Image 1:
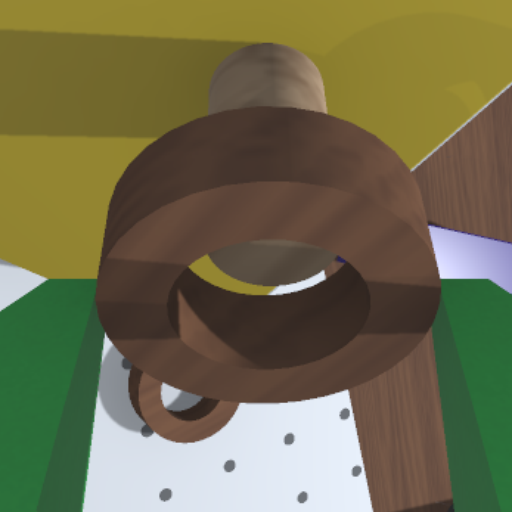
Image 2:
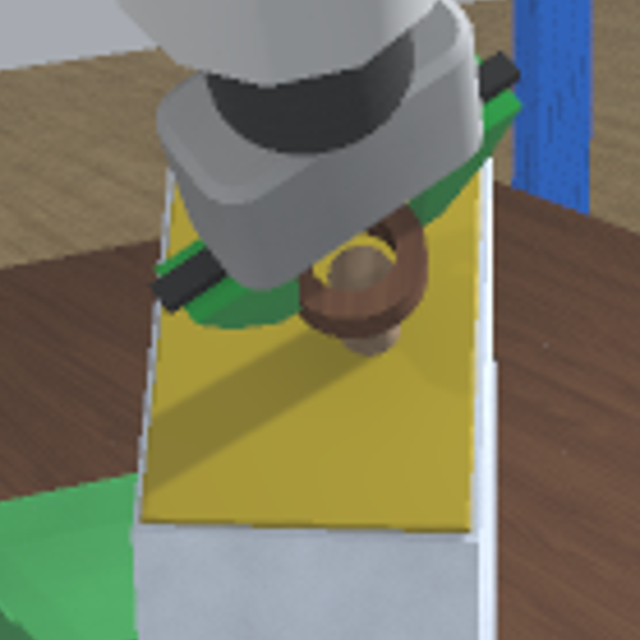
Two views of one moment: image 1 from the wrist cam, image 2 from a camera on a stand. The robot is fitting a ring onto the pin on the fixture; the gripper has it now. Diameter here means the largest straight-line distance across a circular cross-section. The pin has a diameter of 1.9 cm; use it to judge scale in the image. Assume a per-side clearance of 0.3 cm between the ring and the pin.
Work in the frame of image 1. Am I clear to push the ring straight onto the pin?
Yes. It's lined up and straight, so slide it straight on.

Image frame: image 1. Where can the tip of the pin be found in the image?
(273, 240)

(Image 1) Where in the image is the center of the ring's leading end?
(266, 235)

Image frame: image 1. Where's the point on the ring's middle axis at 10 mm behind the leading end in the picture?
(268, 291)

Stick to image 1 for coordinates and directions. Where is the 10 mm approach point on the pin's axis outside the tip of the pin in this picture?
(276, 295)

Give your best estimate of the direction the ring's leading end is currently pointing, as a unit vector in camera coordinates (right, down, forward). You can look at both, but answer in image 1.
[-0.03, -0.75, 0.66]

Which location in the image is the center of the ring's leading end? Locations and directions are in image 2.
(355, 272)

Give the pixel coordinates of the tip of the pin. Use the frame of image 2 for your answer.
(360, 274)

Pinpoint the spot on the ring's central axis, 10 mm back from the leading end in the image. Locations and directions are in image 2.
(352, 256)

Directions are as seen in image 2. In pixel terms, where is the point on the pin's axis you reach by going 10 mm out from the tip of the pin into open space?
(358, 258)

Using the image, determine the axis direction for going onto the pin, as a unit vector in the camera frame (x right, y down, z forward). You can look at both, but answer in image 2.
[0.17, 0.46, 0.87]

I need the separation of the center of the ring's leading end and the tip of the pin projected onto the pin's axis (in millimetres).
0.3 mm

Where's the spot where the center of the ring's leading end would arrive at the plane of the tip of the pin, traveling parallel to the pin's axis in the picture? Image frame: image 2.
(355, 273)

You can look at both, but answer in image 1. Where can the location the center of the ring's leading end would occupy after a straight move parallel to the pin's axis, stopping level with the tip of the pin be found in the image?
(266, 233)

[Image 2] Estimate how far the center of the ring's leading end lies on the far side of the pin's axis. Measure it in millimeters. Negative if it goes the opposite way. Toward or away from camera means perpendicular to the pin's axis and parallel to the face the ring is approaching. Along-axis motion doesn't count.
+0.7

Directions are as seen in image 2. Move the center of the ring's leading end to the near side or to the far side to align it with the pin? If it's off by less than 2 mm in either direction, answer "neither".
neither
